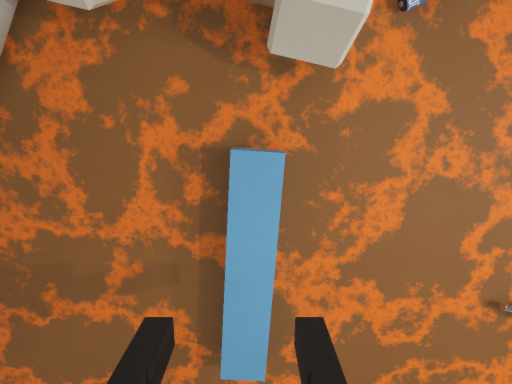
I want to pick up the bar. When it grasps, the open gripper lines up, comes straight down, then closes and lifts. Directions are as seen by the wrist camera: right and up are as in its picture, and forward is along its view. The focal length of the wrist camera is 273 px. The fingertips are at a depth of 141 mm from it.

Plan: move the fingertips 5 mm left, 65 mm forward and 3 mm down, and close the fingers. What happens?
The fingers miss it, and close on air.
